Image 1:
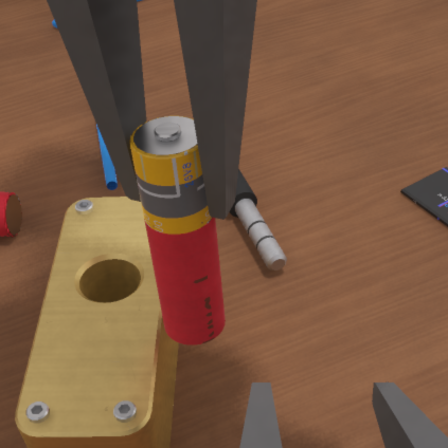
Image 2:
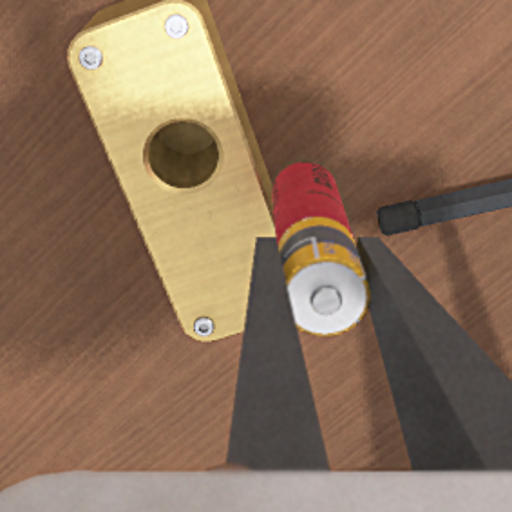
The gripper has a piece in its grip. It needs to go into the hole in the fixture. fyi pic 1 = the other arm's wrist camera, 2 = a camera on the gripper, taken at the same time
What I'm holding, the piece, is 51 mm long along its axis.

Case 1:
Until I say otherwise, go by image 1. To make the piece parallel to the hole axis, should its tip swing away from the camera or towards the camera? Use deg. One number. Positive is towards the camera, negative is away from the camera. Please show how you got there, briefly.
Tip at (194, 323)
50 mm back along its center line: (168, 134)
If it were straight, that would be at (171, 140)
The difference has a component of 6.7 px away from the camera
At about 3.2 px/mm, that's 6.7 / 3.2 = 2.1 mm
Its back end leans asin(2.1 / 50) = 2° that way, so its tip points towards the camera
So: -2
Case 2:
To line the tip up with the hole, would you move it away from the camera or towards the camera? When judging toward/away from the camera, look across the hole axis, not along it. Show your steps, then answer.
Image 1: tip at (194, 323), hole at (109, 277)
Image 2: tip at (304, 192), hole at (183, 157)
Let g be the gap along the axis, d the offset away from image 1's camera, and s the offset to the right in image 1
s ≈ 18.2 mm
In image 1 it looks -14.9 mm out along the axis: 0.73 g + 0.68 d - 0.05 s = -14.9
In image 2 it looks 3.8 mm out along the axis: 0.34 g - 0.71 d - 0.62 s = 3.8
Solving: g = 0.4 mm, d = -21.0 mm
So: away
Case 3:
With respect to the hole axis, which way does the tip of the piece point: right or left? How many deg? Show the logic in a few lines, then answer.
Tip at (194, 323)
50 mm back along its center line: (168, 134)
If it were straight, that would be at (171, 140)
The difference has a component of 1.5 px left
At about 5.47 px/mm, that's 1.5 / 5.47 = 0.3 mm
Its back end leans asin(0.3 / 50) = 0° that way
So: 0°
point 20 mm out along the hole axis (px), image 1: (94, 215)
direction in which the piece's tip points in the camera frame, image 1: [0.08, 0.67, 0.74]
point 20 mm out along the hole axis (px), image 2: (178, 191)
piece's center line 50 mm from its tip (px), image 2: (325, 298)
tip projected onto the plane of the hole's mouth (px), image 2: (304, 191)
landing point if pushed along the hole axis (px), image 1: (195, 324)
